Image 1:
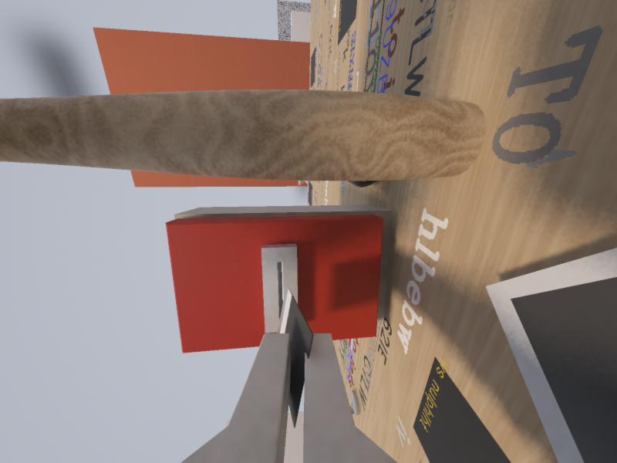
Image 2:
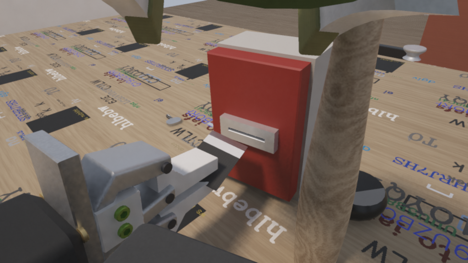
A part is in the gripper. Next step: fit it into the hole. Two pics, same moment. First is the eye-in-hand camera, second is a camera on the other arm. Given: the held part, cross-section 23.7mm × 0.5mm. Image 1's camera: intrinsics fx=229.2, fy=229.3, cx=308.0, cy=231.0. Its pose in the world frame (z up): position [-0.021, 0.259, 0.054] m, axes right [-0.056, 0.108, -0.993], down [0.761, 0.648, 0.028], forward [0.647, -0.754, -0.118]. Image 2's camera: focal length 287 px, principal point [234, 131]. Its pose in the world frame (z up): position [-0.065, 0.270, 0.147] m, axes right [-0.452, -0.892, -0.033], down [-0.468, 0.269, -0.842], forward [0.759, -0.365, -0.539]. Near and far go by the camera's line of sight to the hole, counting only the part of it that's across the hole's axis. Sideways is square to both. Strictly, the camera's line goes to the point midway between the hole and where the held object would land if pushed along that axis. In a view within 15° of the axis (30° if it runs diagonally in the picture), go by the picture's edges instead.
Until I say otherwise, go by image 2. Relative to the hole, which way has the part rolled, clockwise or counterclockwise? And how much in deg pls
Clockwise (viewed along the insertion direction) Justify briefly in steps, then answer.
Across its leading end, its midline runs from [213, 130] to [247, 146]
Matched to the hole, that would run from [213, 133] to [247, 143]
So it's rolled about 12° clockwise
So: Clockwise, 12 degrees
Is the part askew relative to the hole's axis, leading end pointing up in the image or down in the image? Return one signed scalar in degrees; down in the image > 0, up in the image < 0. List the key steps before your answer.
Leading end at [229, 138]
10 mm back along its center line: [220, 149]
If it were straight, that would be at [219, 147]
The difference has a component of 2.7 px down in the image
At about 1.8 px/mm, that's 2.7 / 1.8 = 1.5 mm
Its tail end leans asin(1.5 / 10) = 9° that way, so its leading end points up in the image
So: -9
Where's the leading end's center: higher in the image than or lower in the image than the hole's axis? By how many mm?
Higher, 4.3 mm
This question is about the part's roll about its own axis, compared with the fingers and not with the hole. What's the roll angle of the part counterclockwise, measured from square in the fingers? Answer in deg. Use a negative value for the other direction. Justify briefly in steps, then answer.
Across its leading end, its midline runs from [213, 130] to [247, 146]
Square in the fingers, that would run from [213, 133] to [247, 143]
So it's rolled about 11° clockwise
So: -11
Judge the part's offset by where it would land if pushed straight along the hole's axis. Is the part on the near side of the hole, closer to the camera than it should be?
No
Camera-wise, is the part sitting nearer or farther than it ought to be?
farther
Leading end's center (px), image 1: [281, 315]
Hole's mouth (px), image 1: [280, 291]
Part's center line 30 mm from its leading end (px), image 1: [299, 370]
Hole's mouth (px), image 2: [245, 134]
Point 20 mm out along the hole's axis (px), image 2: [226, 151]
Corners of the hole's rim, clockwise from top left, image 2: [228, 127], [264, 139], [264, 141], [228, 129]
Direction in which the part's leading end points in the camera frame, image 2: [0.49, -0.60, 0.63]
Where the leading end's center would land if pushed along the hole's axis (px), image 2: [237, 131]
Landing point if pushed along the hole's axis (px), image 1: [281, 304]
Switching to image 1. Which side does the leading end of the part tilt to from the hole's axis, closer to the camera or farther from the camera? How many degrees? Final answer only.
Farther, 4 degrees
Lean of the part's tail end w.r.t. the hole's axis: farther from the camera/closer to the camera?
Closer
